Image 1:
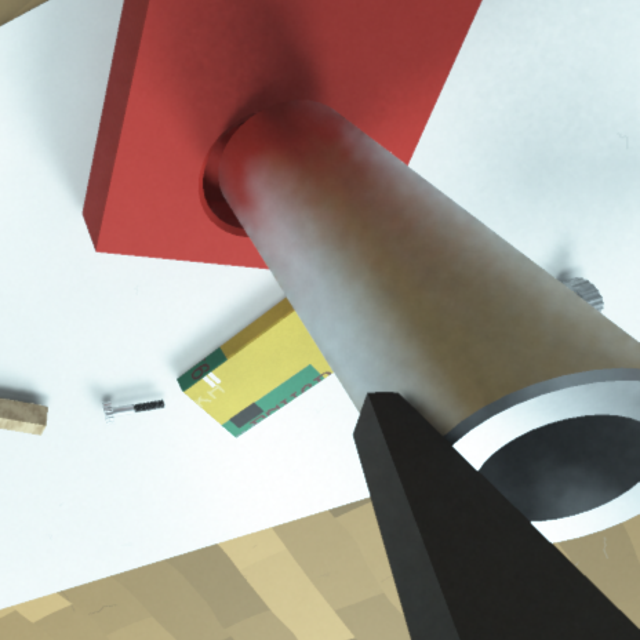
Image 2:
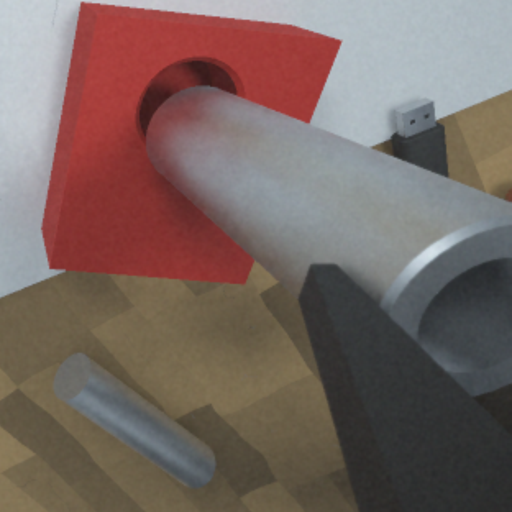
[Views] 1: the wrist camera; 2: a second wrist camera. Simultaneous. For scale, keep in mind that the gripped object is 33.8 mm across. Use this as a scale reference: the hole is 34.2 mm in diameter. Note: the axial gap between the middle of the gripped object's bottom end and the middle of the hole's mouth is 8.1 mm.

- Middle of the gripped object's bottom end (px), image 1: (283, 163)
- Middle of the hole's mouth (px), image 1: (266, 175)
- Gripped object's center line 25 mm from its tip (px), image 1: (320, 204)
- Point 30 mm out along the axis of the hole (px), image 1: (314, 214)
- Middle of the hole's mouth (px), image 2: (190, 111)
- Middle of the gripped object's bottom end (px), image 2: (194, 135)
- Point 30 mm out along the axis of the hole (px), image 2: (226, 143)
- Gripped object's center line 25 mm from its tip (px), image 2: (231, 158)
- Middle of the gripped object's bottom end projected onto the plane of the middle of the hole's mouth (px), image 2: (186, 127)
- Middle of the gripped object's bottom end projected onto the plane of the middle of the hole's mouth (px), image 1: (271, 154)

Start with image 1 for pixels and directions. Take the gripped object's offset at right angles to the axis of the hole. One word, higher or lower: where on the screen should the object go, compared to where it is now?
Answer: lower

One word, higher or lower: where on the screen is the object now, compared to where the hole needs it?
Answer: higher

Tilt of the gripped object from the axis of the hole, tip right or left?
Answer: Right

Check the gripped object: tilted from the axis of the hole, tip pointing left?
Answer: No

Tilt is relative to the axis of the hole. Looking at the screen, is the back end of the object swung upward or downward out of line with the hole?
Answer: downward

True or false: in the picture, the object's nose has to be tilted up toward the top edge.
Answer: False
